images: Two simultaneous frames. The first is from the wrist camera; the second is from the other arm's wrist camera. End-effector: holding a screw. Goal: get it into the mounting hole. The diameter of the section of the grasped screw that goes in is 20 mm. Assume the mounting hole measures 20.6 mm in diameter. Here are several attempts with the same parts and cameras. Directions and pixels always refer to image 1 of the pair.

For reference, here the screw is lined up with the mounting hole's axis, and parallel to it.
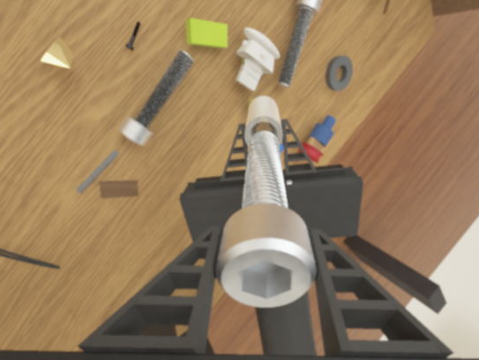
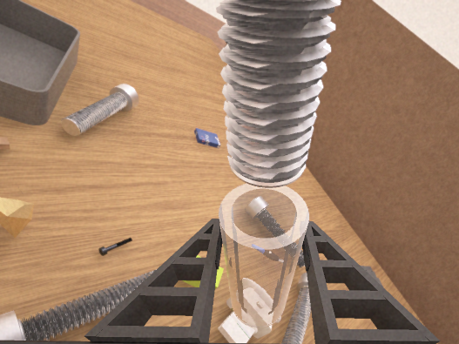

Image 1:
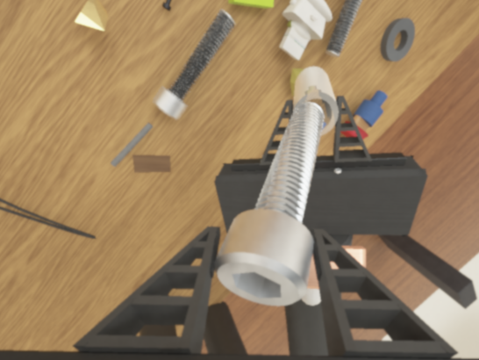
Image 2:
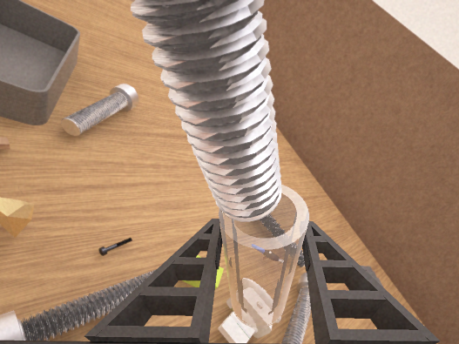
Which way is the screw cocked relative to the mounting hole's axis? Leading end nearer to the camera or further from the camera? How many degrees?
5° nearer
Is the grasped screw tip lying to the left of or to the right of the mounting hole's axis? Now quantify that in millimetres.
4.5 mm left
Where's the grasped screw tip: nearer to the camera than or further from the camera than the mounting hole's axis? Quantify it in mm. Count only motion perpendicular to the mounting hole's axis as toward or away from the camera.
1.8 mm nearer
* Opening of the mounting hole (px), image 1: (315, 115)

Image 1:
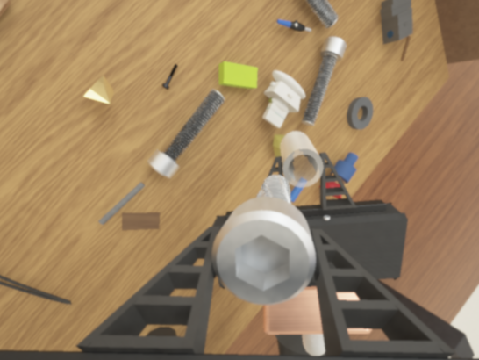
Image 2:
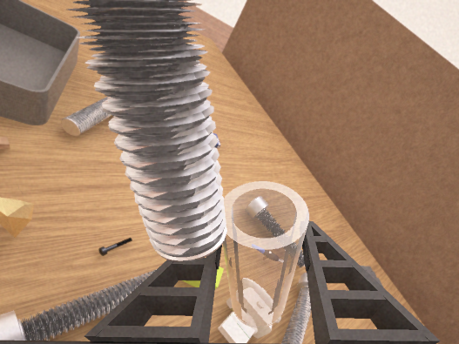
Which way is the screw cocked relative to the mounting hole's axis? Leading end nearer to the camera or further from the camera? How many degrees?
11° further
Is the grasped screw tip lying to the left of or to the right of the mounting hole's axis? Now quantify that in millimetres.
21.2 mm left
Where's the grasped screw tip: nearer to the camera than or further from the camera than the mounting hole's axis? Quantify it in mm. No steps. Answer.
9.6 mm further
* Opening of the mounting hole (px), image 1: (302, 168)

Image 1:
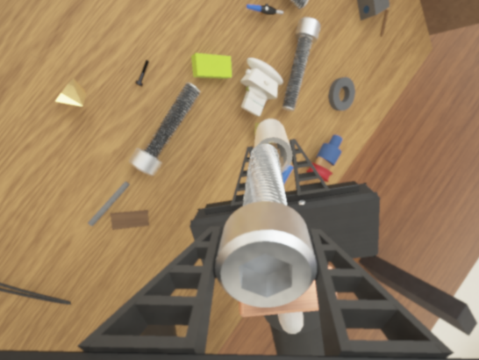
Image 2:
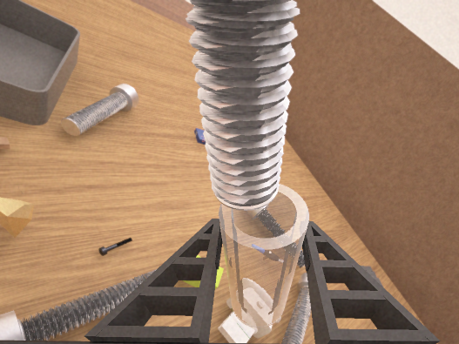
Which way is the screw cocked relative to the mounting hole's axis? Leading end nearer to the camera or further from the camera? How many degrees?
0°
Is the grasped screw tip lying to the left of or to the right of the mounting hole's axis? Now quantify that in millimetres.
6.0 mm left
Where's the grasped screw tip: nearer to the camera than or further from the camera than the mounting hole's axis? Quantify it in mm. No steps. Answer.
2.4 mm nearer
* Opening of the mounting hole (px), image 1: (272, 156)
